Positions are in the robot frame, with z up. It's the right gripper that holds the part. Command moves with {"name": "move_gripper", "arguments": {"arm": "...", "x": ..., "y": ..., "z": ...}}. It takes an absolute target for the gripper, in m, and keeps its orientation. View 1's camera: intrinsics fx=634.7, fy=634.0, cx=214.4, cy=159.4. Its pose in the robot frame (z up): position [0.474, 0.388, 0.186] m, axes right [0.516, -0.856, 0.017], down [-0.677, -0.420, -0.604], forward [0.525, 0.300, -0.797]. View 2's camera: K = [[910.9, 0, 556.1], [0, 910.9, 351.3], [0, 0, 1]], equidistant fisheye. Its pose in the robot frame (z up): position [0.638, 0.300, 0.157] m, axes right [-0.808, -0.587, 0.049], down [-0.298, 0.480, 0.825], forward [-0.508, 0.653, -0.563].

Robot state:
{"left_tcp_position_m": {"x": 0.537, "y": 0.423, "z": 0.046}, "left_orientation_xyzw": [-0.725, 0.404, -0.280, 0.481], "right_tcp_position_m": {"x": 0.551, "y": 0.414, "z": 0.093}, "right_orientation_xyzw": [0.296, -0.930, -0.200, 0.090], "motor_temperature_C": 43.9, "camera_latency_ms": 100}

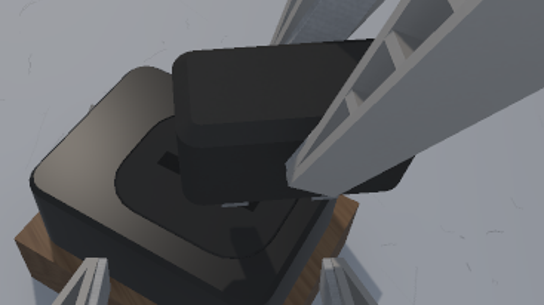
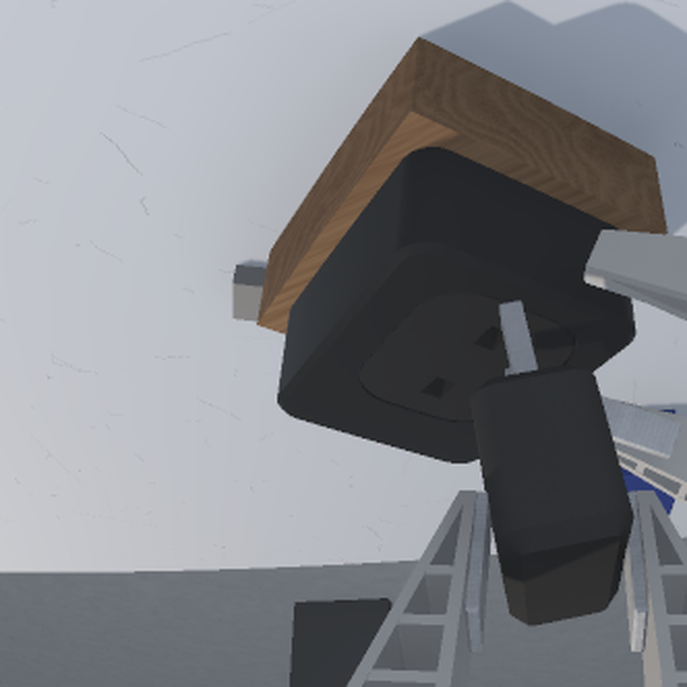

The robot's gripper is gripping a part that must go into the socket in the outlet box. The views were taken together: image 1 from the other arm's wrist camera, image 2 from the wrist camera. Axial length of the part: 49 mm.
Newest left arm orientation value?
[-0.725, 0.404, -0.280, 0.481]
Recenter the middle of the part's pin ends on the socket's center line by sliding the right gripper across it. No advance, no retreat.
{"name": "move_gripper", "arguments": {"arm": "right", "x": 0.550, "y": 0.434, "z": 0.093}}
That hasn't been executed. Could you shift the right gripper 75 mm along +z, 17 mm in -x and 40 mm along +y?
{"name": "move_gripper", "arguments": {"arm": "right", "x": 0.534, "y": 0.454, "z": 0.168}}
